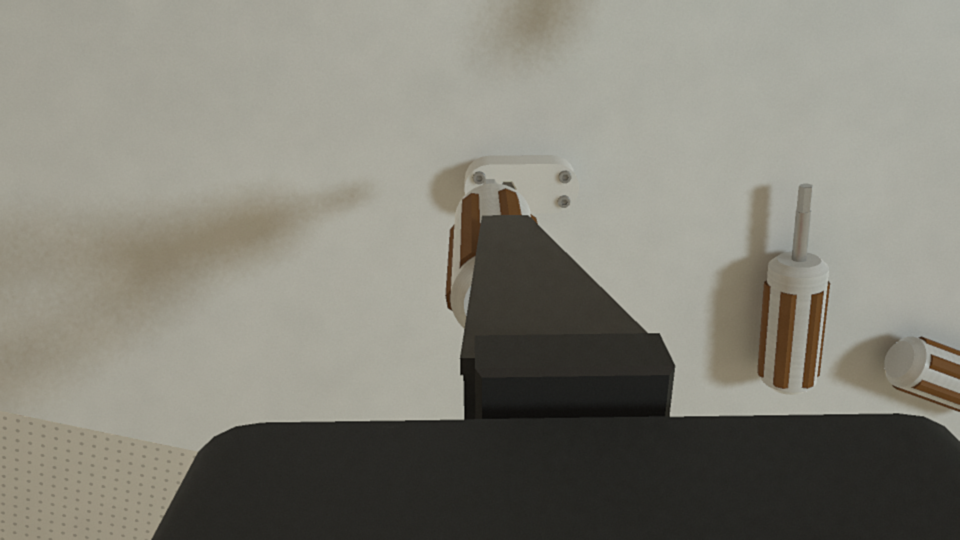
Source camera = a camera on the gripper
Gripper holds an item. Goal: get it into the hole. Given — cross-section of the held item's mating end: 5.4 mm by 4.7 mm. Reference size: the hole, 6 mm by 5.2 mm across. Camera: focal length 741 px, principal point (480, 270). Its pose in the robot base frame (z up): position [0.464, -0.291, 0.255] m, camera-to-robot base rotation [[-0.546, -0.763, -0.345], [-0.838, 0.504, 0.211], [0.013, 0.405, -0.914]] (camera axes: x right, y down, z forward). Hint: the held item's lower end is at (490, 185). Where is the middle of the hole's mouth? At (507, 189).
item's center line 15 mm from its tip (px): (491, 200)
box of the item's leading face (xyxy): [482, 178, 497, 192]
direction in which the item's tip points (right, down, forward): [-0.01, -0.40, 0.91]
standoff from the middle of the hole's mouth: 30 mm
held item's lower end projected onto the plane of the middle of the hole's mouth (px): (487, 160)
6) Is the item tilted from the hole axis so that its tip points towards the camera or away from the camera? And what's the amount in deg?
0.1 degrees away
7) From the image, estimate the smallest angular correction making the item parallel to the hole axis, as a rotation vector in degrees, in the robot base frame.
[0, 0, 0]
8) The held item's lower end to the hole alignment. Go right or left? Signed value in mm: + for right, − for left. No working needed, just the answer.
+6
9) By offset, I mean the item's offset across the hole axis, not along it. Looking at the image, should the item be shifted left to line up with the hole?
No
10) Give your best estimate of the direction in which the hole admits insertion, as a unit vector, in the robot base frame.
[0.00, 0.00, -1.00]
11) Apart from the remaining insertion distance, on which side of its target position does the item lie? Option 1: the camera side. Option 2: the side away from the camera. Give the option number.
1
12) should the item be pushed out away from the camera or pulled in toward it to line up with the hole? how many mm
pushed out away from the camera, 12 mm
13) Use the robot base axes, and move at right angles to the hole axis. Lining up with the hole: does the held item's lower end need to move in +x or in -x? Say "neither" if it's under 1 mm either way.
-x
